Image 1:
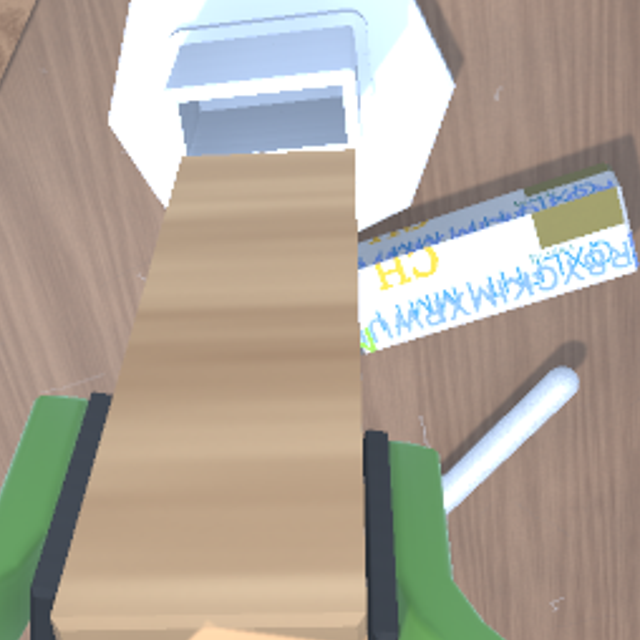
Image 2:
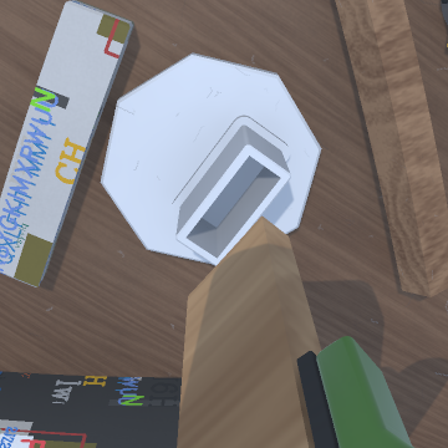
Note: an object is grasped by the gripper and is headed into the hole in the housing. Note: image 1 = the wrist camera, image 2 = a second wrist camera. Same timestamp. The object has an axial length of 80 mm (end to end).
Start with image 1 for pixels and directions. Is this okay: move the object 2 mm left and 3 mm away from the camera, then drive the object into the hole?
Not yet. Roll the object 4° counterclockwise, as seen from its tail end. Then make that move, and slide it straight in.
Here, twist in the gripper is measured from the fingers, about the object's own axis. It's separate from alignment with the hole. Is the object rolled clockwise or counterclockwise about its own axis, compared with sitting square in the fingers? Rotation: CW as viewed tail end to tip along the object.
counterclockwise
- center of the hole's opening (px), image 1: (263, 123)
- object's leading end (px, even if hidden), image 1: (270, 175)
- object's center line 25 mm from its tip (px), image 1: (258, 270)
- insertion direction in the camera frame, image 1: [0.04, -0.60, 0.80]
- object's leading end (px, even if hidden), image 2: (237, 265)
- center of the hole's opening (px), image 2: (232, 208)
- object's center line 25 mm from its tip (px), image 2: (243, 331)
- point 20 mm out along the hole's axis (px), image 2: (236, 243)
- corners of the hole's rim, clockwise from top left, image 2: (249, 155), (281, 177), (217, 258), (185, 237)
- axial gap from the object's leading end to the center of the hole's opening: 23 mm
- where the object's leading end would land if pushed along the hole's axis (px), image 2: (233, 221)
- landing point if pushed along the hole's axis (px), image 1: (278, 107)
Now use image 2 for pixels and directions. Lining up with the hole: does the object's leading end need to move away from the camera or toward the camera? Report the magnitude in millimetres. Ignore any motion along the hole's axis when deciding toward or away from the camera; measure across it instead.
3 mm toward
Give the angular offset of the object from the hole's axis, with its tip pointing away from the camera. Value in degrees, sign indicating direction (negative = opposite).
0
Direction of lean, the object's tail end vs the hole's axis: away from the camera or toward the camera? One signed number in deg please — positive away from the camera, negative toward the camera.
0
